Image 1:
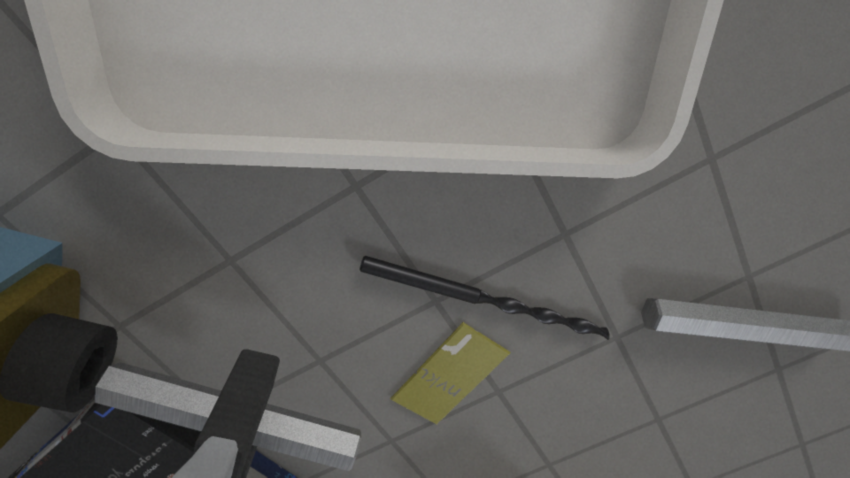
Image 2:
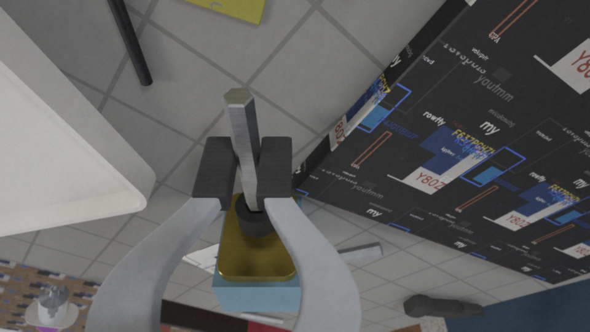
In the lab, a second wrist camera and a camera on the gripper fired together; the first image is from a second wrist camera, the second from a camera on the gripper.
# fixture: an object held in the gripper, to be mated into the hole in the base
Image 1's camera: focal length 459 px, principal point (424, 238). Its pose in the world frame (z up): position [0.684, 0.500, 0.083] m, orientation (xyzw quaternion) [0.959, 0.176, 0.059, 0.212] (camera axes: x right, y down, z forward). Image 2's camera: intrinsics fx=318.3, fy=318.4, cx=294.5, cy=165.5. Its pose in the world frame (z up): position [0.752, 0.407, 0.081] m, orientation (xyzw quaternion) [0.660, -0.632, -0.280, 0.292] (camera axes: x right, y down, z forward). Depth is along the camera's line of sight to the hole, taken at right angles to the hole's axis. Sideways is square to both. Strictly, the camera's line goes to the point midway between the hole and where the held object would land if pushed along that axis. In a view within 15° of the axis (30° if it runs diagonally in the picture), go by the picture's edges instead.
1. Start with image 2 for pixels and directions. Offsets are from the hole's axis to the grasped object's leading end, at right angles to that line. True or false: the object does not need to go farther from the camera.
False
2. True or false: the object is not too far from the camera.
True
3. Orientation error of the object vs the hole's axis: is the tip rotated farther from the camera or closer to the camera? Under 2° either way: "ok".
farther
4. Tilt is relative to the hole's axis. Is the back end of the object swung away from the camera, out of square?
No
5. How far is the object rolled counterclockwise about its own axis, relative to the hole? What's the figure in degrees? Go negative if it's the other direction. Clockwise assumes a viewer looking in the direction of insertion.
0.0
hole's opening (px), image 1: (93, 368)
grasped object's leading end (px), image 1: (105, 381)
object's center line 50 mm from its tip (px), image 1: (344, 446)
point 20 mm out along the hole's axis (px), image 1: (194, 389)
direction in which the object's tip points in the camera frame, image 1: [-0.95, -0.31, -0.09]
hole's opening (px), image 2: (256, 204)
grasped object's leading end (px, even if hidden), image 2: (257, 203)
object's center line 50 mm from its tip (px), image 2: (238, 104)
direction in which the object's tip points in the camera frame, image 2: [0.00, 0.61, 0.79]
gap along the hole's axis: 3.4 mm
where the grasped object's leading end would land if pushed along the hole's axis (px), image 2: (258, 208)
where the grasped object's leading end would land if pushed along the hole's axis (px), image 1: (87, 377)
